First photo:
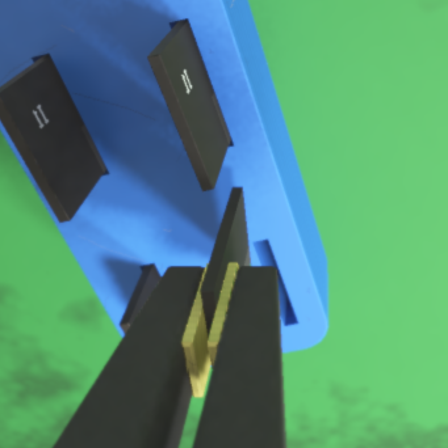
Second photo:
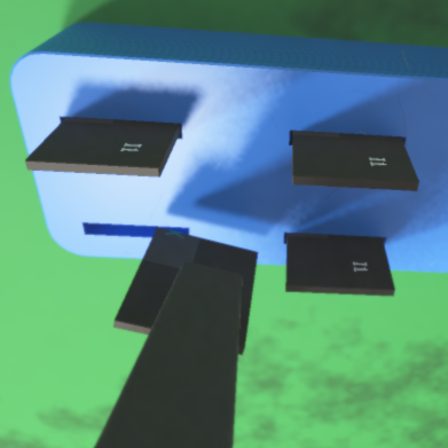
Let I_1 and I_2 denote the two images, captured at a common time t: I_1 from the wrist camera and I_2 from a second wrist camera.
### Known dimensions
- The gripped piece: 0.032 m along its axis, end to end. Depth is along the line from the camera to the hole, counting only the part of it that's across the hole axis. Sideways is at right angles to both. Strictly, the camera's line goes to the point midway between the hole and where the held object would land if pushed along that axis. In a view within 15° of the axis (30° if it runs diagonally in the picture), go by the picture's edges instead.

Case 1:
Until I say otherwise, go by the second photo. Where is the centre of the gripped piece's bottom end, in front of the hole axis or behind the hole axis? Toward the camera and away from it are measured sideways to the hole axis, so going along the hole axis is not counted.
In front
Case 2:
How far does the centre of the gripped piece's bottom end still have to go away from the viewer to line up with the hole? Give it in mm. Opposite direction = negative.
7.4
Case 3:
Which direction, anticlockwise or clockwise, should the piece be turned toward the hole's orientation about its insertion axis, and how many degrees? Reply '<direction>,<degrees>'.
anticlockwise,13
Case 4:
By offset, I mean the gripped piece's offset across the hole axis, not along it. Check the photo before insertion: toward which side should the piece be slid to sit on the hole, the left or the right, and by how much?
The left, 16.4 mm
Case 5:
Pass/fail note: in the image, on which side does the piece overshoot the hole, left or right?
Right
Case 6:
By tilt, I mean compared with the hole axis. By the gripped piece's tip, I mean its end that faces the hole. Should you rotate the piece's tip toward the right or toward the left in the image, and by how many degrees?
Toward the left, 2°
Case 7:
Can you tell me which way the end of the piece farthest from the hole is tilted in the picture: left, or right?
Left
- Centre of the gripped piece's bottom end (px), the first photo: (243, 236)
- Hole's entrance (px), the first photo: (276, 284)
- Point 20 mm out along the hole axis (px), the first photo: (269, 345)
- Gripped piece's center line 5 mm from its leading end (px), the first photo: (239, 250)
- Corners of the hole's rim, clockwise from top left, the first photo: (252, 242), (268, 238), (298, 323), (284, 326)
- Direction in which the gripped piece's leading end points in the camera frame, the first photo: [0.00, -0.56, 0.83]
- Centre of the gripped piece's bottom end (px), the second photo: (207, 242)
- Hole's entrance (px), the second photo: (136, 231)
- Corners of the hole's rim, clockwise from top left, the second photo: (81, 222), (189, 227), (190, 239), (84, 234)
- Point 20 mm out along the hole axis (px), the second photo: (113, 283)
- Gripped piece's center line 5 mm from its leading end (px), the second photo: (204, 254)
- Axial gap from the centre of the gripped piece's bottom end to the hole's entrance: 5.4 mm
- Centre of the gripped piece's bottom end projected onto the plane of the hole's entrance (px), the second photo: (211, 229)
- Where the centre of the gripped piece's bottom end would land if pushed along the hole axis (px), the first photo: (246, 222)
